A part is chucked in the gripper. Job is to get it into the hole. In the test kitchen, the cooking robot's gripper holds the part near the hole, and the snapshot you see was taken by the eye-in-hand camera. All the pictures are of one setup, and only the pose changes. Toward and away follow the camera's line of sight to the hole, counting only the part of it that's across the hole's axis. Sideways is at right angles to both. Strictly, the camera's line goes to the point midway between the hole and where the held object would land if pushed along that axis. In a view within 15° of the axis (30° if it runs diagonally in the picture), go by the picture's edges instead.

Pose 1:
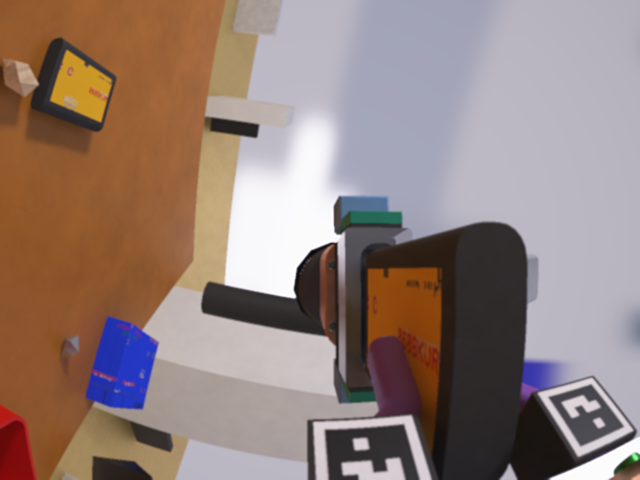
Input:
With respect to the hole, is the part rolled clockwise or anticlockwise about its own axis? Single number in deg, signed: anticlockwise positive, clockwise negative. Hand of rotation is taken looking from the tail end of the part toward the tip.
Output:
0.0
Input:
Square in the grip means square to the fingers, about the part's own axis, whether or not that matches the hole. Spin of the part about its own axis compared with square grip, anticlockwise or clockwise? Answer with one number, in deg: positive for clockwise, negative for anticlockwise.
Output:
0.0
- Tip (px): [384, 316]
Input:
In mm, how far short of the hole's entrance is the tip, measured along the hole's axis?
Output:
Hard to tell from nearly end-on: about 4 to 18 mm. A side view would help.

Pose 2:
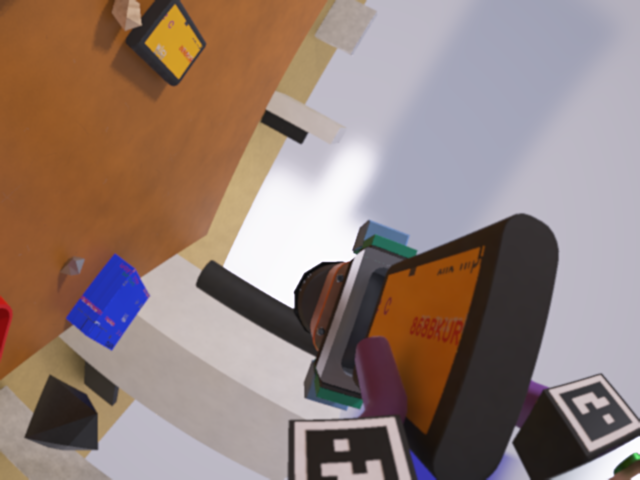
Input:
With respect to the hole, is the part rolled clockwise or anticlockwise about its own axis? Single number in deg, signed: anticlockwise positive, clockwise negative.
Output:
0.0
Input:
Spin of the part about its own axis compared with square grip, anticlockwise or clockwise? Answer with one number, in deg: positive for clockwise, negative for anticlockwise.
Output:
20.0
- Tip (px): [388, 327]
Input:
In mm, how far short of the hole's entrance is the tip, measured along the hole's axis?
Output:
Hard to tell from nearly end-on: about 20 to 36 mm. A side view would help.

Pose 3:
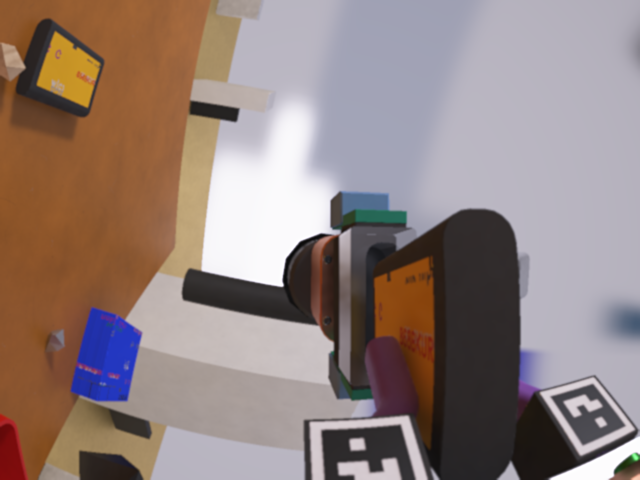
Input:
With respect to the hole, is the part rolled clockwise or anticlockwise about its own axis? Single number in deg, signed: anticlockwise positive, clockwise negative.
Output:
0.3
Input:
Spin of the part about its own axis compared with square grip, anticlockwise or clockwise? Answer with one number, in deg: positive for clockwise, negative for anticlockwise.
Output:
0.0
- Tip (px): [392, 325]
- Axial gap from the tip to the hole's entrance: 7 mm

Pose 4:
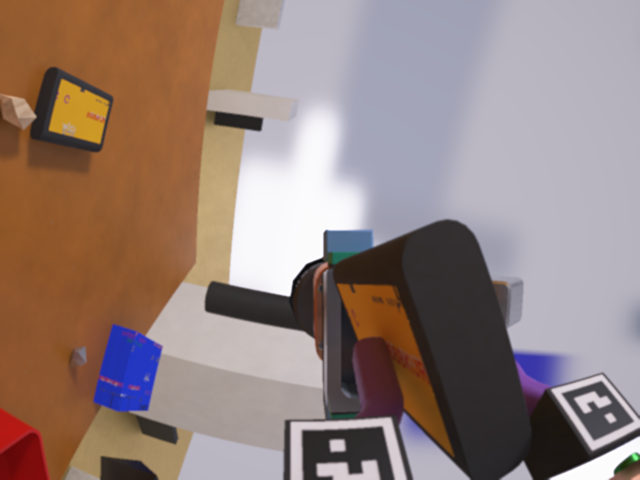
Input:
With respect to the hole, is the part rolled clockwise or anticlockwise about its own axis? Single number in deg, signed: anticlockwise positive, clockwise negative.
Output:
20.8
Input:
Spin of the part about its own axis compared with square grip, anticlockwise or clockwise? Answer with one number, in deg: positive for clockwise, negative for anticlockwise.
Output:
-20.8
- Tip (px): [370, 321]
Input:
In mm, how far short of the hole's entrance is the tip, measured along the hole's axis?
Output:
Hard to tell from nearly end-on: about 15 to 30 mm. A side view would help.

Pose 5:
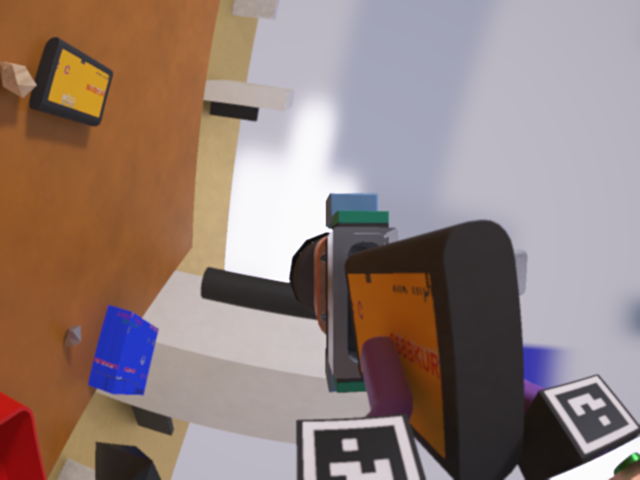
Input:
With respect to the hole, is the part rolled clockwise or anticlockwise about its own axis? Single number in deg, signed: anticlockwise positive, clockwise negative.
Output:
8.1
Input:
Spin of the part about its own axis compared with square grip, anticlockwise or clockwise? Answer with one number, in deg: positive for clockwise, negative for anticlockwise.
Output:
-8.1
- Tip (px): [370, 318]
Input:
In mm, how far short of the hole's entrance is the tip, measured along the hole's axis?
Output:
Hard to tell from nearly end-on: about 11 to 26 mm. A side view would help.

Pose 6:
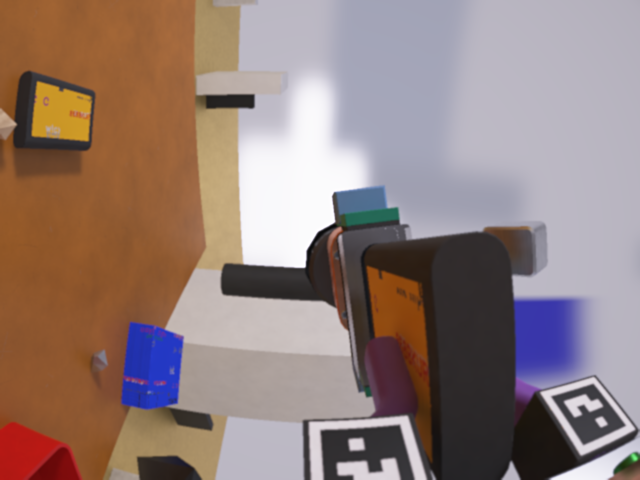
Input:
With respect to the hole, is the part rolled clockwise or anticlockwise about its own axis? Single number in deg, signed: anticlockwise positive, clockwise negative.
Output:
0.0
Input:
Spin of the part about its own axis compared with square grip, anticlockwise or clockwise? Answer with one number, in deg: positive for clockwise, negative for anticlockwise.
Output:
-7.5
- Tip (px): [390, 309]
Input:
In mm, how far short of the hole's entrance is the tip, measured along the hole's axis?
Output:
Hard to tell from nearly end-on: about 5 to 19 mm. A side view would help.

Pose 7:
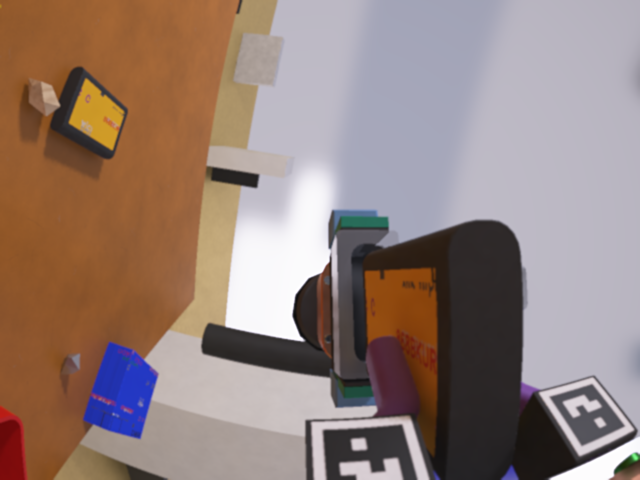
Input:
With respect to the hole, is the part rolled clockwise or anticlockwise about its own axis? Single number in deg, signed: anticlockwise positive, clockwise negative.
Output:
2.3
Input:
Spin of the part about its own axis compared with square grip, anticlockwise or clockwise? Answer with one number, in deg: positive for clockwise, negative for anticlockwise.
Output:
-2.5
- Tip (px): [383, 317]
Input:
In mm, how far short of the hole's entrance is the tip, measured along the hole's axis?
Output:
Hard to tell from nearly end-on: about 12 to 27 mm. A side view would help.

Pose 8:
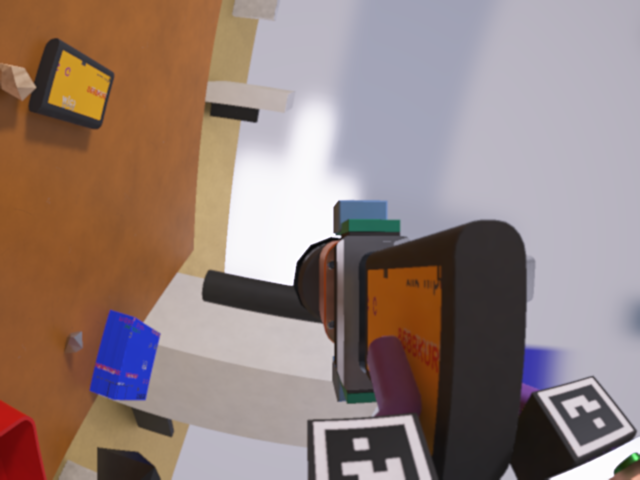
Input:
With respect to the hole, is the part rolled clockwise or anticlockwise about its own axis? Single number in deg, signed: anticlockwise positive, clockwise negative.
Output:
0.0
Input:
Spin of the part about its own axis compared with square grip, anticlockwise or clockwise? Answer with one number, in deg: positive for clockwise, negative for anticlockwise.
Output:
0.0
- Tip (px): [384, 317]
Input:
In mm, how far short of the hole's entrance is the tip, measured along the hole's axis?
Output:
Hard to tell from nearly end-on: about 8 to 22 mm. A side view would help.
